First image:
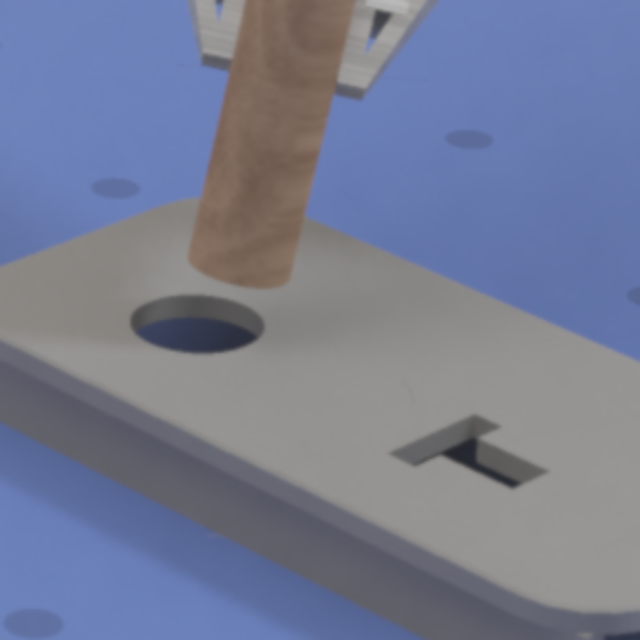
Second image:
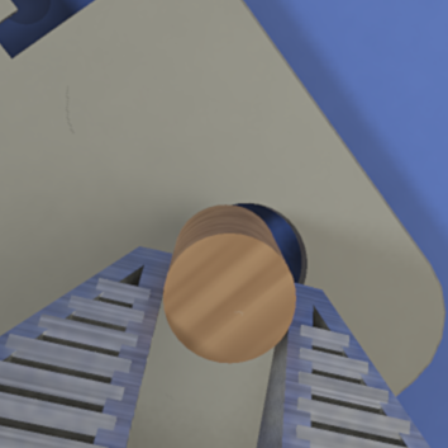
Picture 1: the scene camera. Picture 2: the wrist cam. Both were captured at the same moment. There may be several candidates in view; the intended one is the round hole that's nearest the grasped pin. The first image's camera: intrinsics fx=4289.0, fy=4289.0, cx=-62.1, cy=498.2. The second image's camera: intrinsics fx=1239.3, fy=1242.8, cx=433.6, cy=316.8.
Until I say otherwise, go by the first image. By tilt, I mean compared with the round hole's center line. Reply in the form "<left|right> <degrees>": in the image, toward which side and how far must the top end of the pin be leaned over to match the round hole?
left 9
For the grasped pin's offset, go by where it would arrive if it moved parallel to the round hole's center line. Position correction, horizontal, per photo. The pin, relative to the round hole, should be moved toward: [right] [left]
Left
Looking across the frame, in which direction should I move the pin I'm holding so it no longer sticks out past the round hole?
To the left.
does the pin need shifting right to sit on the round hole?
no
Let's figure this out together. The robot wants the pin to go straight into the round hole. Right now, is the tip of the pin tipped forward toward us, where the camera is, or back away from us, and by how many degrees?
Forward toward us, 4 degrees.
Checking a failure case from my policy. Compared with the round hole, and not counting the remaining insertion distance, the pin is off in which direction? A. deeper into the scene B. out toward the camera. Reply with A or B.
B
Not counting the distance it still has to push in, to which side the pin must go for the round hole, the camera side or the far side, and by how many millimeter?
To the far side, 1 mm.
